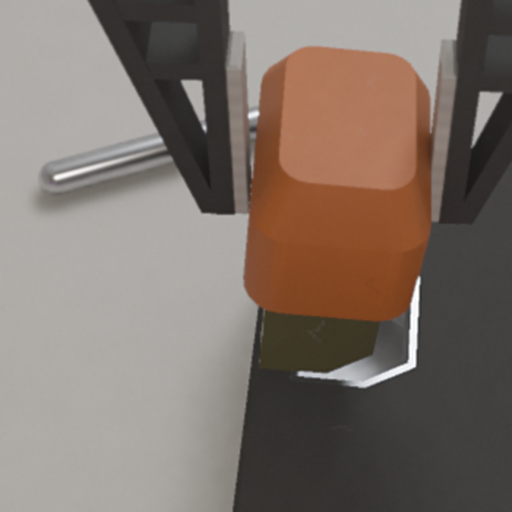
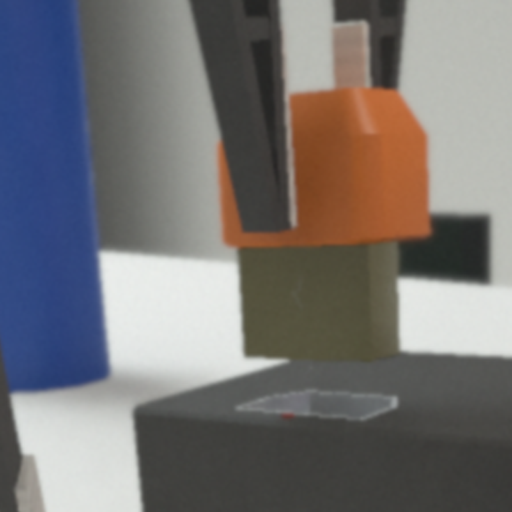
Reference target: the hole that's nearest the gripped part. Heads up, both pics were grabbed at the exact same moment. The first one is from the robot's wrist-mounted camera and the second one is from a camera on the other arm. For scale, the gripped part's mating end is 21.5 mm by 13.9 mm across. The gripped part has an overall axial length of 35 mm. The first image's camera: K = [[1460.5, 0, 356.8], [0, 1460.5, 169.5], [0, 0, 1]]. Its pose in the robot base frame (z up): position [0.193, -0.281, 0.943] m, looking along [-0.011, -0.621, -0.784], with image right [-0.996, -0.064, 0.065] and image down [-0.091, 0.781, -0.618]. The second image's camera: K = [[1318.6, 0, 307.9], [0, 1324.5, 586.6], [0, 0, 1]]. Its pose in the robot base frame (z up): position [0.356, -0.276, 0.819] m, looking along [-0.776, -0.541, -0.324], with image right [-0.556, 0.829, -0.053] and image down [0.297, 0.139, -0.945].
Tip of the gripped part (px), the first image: (319, 300)
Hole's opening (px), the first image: (357, 308)
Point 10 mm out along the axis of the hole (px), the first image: (362, 265)
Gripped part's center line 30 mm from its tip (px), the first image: (344, 147)
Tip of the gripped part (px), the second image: (330, 354)
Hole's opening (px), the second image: (324, 403)
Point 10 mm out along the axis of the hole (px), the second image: (321, 337)
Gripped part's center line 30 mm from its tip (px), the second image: (322, 137)
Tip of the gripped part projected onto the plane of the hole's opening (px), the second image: (333, 412)
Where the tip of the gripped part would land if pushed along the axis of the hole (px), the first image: (316, 336)
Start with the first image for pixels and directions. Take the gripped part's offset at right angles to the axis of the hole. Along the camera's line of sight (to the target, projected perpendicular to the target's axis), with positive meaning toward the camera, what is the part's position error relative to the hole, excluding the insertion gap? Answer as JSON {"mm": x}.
{"mm": 4.9}
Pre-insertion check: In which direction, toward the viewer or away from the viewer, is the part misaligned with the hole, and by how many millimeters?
Toward the viewer, 4.9 mm
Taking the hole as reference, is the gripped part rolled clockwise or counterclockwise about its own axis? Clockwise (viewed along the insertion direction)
Counterclockwise
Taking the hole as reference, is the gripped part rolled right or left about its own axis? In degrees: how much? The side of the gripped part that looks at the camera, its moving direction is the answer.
Right, 2°
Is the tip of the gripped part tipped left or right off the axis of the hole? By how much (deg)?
Left, 3°
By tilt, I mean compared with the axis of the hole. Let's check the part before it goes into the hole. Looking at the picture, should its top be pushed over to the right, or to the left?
Left
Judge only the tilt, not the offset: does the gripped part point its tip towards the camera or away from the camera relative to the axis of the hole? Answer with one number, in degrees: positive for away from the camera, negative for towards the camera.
-1
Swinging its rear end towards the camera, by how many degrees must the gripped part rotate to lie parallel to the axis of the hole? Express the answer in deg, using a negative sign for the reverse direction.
1
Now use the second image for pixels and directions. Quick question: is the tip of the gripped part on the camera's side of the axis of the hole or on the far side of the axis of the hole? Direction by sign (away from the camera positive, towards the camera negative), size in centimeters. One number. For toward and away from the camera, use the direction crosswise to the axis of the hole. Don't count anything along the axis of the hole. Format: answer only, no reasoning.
-0.69
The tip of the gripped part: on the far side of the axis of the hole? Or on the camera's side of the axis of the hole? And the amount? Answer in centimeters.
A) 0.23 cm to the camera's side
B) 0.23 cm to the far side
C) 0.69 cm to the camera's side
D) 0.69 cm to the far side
C
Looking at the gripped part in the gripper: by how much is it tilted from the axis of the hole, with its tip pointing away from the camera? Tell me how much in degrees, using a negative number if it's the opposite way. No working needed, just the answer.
-3
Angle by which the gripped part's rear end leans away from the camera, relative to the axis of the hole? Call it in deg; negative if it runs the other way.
3
